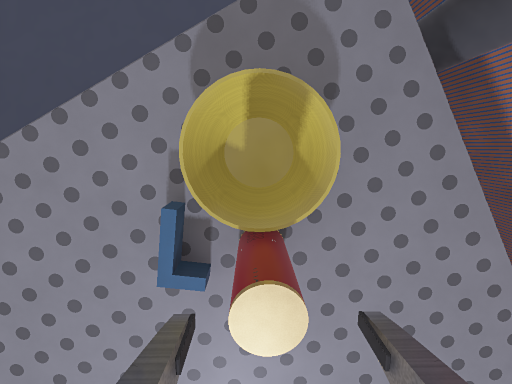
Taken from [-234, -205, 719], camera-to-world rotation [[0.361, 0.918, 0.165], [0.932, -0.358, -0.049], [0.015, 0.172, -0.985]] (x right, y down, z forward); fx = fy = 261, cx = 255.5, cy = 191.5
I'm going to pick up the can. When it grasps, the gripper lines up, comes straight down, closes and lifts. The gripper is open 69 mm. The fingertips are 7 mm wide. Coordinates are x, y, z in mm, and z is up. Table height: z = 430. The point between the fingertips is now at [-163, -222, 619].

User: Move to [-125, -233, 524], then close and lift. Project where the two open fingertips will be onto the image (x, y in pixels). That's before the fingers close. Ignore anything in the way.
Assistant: [226, 287] and [311, 286]

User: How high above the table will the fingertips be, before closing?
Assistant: 94 mm

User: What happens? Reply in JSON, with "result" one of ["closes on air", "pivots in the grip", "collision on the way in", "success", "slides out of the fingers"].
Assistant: {"result": "success"}

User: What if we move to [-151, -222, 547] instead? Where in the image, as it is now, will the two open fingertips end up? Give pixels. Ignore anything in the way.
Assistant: [224, 266] and [321, 265]

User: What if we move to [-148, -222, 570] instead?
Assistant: [222, 288] and [333, 287]

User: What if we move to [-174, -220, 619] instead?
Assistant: [187, 297] and [352, 295]

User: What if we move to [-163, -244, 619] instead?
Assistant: [146, 337] and [307, 335]

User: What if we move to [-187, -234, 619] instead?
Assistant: [144, 280] and [312, 278]

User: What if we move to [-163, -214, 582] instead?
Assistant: [221, 272] and [343, 270]

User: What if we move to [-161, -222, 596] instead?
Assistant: [207, 293] and [340, 291]

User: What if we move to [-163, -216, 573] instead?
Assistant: [220, 266] and [335, 264]
